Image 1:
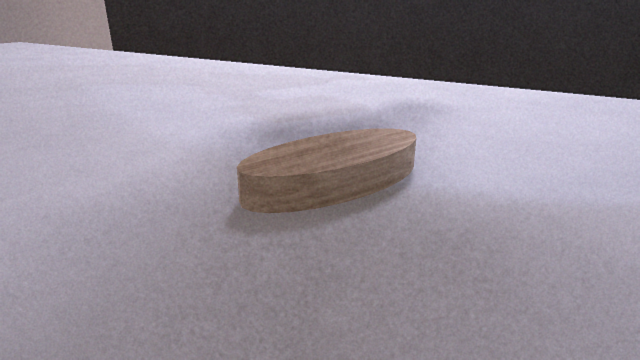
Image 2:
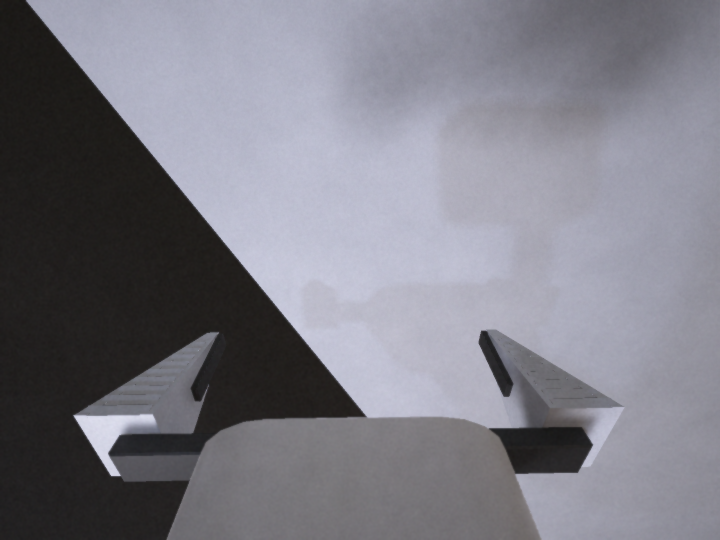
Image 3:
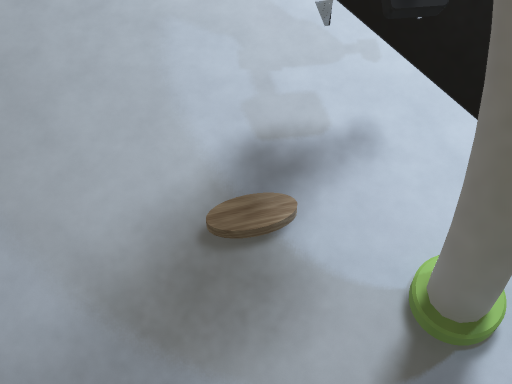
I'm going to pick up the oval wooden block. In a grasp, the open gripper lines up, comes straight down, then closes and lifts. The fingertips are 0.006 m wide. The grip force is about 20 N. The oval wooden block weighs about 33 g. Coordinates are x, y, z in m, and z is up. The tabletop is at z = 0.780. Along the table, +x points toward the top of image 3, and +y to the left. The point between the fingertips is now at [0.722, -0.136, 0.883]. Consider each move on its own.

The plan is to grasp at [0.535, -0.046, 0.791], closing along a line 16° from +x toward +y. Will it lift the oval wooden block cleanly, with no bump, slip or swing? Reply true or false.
false

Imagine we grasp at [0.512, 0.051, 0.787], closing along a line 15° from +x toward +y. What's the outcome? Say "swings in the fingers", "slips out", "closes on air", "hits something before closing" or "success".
slips out

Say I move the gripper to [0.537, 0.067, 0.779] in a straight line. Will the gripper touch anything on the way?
Yes.
